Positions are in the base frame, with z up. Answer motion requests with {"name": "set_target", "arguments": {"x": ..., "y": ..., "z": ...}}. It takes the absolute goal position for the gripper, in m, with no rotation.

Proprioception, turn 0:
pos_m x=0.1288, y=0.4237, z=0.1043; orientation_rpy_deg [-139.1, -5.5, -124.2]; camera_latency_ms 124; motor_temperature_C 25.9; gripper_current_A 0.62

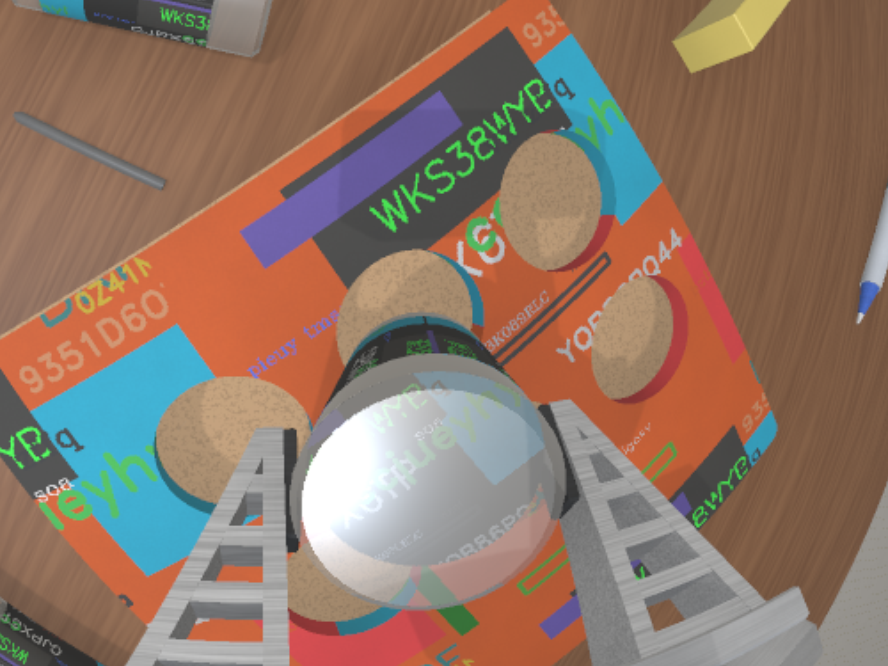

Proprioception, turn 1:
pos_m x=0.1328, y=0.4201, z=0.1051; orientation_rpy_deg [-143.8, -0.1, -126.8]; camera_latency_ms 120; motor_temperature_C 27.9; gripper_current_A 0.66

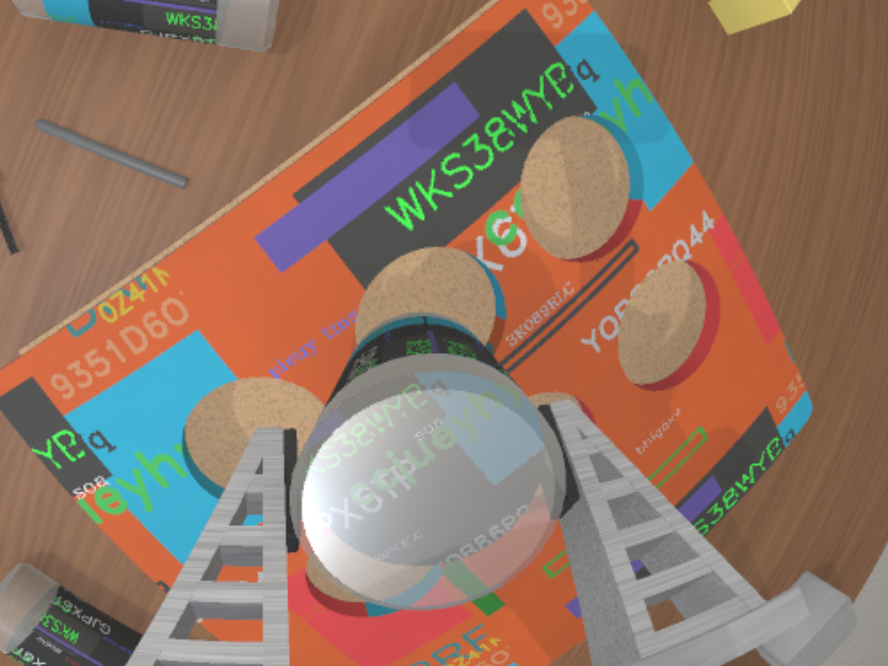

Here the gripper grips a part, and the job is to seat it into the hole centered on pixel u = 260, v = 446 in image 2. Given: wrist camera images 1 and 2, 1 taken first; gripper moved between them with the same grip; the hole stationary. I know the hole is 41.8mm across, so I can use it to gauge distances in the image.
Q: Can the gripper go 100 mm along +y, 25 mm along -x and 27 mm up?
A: {"name": "set_target", "arguments": {"x": 0.1078, "y": 0.5201, "z": 0.1321}}

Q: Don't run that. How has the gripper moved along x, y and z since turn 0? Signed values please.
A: x=0.0040, y=-0.0036, z=0.0008
